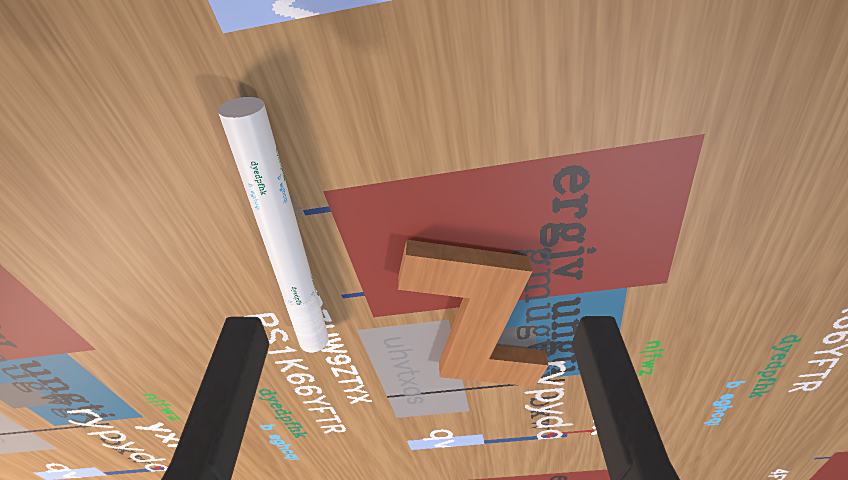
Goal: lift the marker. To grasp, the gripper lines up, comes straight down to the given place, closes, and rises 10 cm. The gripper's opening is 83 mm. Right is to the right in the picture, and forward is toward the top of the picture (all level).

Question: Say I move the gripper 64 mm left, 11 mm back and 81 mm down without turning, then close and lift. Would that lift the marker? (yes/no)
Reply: yes

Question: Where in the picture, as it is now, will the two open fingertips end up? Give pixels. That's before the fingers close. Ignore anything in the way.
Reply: [162, 186] and [365, 186]

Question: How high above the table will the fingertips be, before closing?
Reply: 7 mm
